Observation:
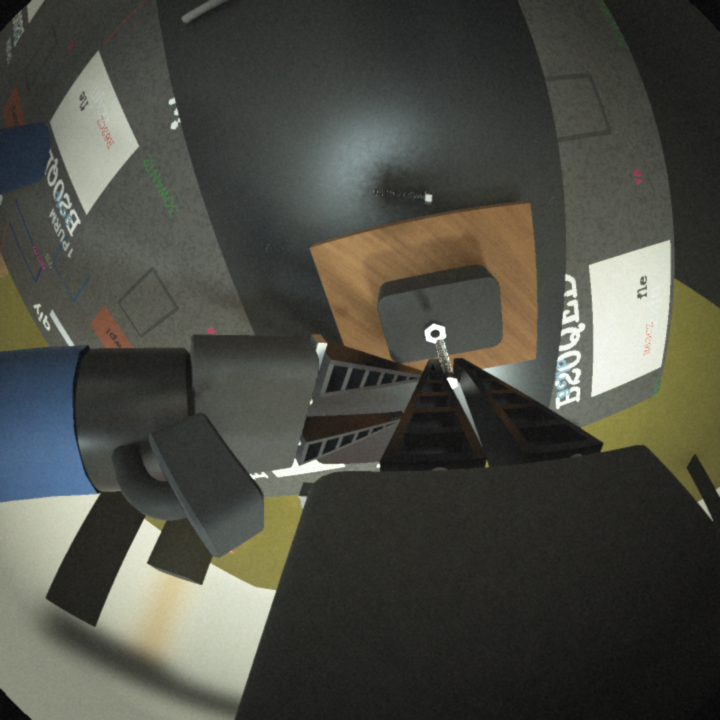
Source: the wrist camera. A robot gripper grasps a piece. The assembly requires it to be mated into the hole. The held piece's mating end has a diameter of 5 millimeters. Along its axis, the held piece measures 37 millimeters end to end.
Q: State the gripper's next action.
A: Shift the piece 1 mm to the left and 3 mm away from the viewer. Then push it straight in.
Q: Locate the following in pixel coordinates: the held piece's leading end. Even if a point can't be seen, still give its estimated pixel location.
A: (439, 342)
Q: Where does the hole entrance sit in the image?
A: (435, 333)
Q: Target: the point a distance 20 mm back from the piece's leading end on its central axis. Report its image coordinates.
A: (444, 362)
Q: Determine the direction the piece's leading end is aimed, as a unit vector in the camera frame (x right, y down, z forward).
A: [0.08, -0.58, 0.81]
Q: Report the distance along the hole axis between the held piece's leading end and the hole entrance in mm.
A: 15 mm
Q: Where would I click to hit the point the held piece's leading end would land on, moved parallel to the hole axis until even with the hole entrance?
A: (436, 329)
